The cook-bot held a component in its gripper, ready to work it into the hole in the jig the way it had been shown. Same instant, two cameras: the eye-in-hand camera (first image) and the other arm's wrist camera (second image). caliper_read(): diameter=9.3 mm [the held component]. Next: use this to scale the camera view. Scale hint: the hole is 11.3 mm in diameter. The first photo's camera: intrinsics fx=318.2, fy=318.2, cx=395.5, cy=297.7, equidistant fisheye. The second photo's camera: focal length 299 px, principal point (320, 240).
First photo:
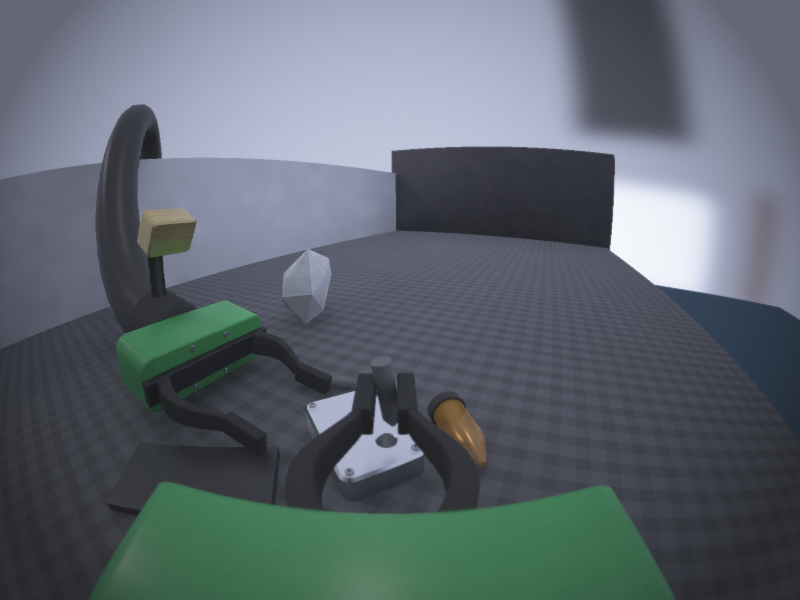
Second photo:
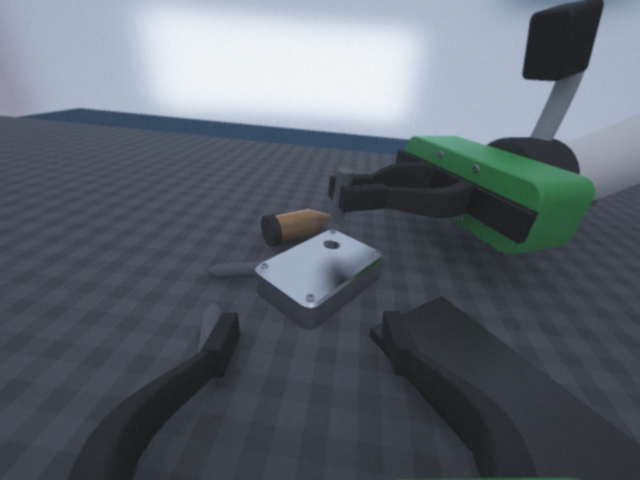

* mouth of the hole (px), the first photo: (386, 440)
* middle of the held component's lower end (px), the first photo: (393, 425)
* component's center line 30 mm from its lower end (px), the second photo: (343, 181)
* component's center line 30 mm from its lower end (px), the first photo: (383, 375)
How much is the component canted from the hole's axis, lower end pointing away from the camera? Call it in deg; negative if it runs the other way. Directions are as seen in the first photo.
0
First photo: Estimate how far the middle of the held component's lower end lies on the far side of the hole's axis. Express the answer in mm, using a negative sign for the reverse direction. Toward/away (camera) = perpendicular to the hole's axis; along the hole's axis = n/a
-3.6
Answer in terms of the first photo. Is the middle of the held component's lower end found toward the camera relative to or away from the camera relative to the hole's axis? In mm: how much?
toward, 3.6 mm
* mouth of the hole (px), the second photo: (331, 244)
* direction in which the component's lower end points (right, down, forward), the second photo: [-0.11, 0.78, 0.61]
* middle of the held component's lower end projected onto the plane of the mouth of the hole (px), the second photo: (334, 240)
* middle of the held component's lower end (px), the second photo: (336, 222)
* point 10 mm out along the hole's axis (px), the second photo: (333, 231)
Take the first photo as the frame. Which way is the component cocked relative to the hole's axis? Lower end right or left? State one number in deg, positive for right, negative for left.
+8
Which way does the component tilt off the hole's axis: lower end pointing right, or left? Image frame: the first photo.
right
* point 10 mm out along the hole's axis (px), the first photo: (386, 426)
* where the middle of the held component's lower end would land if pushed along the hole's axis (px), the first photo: (393, 444)
